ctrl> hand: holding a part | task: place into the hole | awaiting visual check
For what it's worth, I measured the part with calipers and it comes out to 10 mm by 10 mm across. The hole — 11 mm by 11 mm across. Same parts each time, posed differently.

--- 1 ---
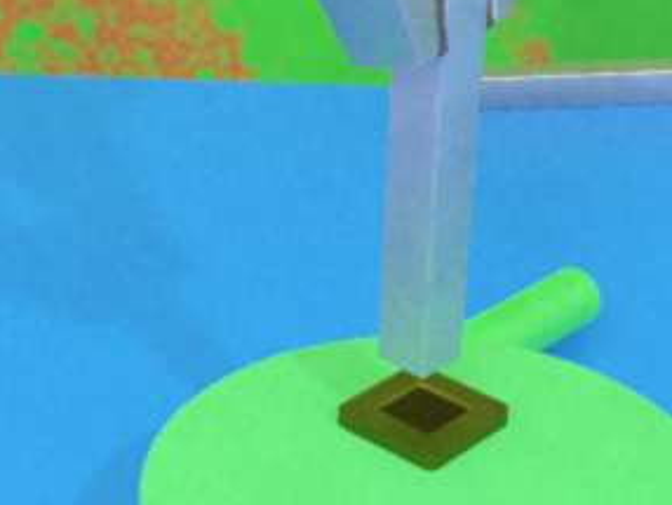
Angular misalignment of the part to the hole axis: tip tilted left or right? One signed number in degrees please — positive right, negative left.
0
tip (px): (419, 356)

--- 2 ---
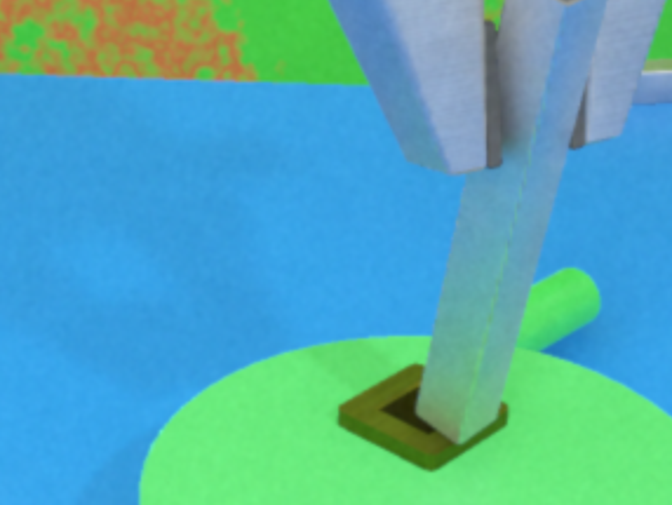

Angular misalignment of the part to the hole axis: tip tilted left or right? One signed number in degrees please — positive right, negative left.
-6

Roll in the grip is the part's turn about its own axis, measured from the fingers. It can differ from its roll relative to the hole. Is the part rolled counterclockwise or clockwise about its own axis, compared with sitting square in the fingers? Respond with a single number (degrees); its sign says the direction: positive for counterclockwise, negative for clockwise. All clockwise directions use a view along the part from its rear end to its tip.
17
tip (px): (455, 414)

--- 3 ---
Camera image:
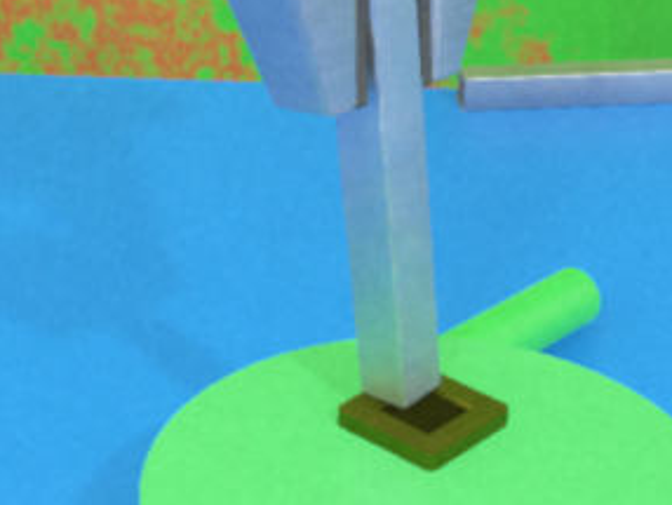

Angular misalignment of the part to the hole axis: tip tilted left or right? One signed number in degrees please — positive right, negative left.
6

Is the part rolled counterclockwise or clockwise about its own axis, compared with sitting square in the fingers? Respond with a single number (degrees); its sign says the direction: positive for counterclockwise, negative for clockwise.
-1
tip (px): (401, 386)

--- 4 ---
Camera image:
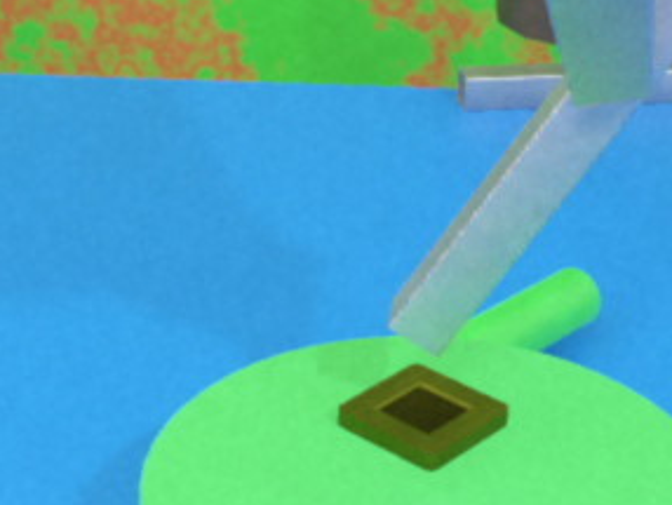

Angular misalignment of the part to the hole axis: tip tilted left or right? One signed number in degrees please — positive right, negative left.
-31

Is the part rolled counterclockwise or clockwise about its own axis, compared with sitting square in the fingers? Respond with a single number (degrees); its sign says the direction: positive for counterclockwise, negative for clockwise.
0
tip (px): (415, 328)

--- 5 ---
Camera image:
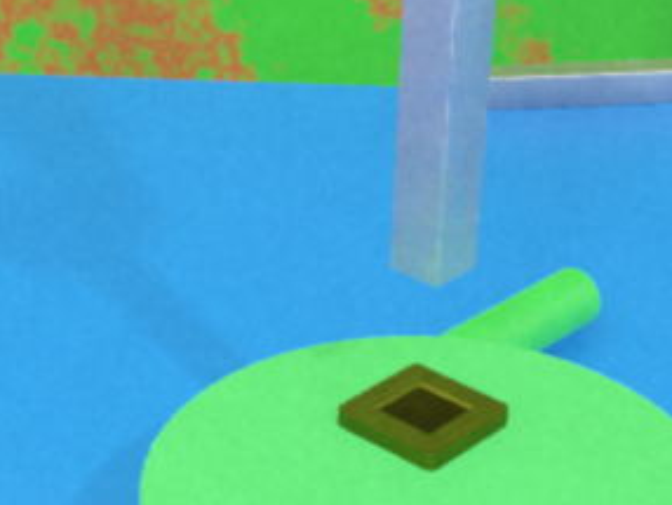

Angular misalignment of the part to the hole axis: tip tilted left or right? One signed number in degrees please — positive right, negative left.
0
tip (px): (432, 266)

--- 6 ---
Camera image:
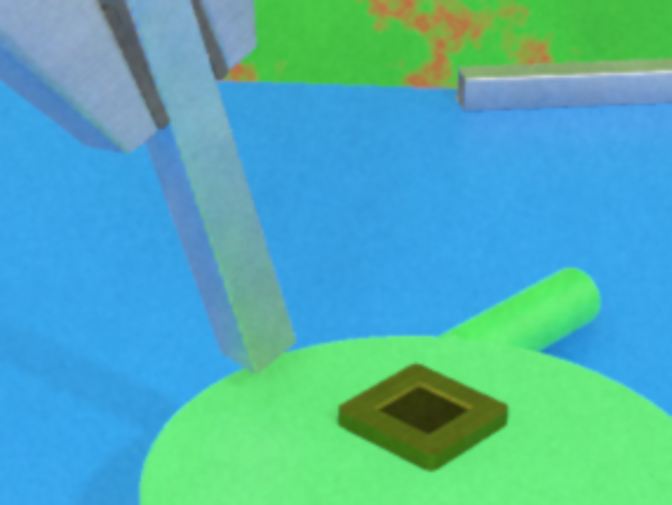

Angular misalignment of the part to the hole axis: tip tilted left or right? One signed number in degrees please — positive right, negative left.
13

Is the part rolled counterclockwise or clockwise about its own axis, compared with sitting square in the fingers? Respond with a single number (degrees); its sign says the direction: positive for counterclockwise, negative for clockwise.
-5
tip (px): (258, 346)

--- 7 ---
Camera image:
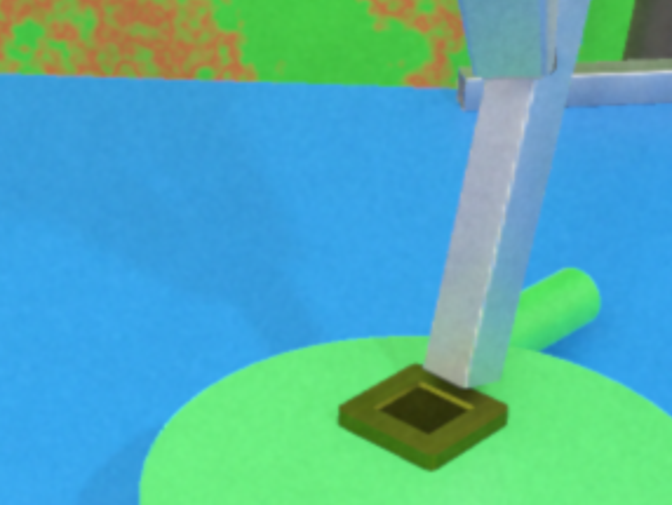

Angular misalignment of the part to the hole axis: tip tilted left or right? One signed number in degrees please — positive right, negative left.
-8

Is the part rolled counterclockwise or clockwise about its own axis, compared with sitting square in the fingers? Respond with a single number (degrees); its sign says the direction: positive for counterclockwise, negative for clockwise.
-27
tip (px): (461, 373)
